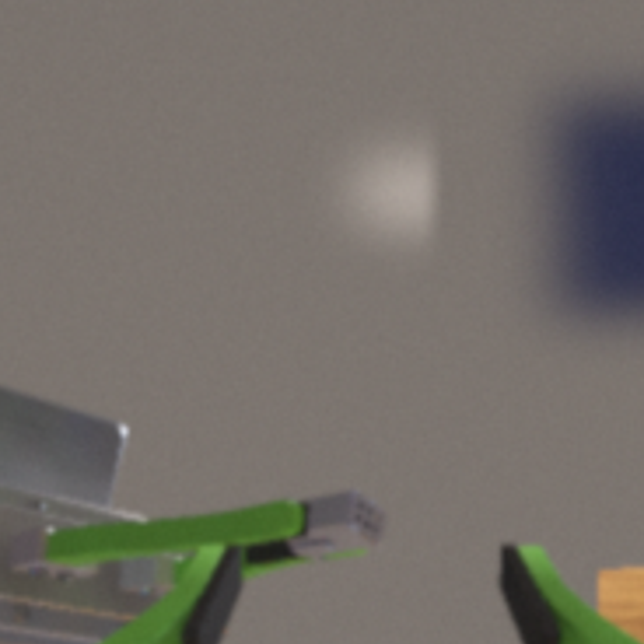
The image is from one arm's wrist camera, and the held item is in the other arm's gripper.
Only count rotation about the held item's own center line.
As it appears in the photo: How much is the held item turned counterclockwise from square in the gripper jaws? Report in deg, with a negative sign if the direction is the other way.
-17
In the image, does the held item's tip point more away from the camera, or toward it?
toward
